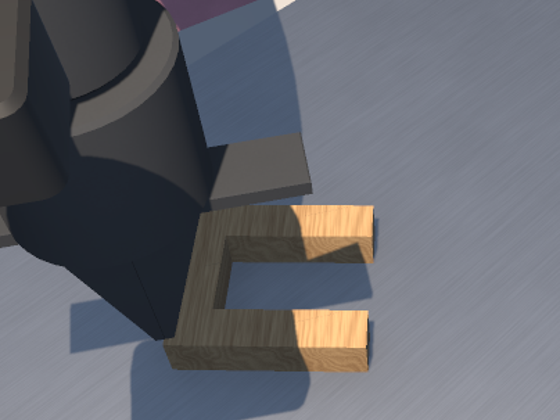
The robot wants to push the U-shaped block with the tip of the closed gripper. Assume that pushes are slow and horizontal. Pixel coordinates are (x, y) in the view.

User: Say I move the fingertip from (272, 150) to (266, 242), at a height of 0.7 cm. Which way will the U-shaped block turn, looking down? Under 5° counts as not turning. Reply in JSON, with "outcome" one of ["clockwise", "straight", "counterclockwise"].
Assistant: {"outcome": "straight"}
